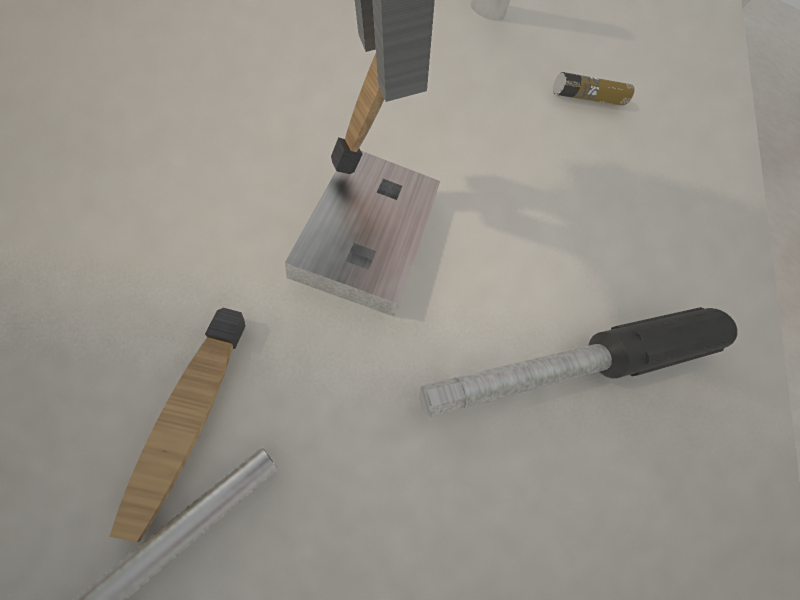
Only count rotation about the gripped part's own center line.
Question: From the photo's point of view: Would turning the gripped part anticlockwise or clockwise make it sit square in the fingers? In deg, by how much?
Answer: Anticlockwise, 4 degrees
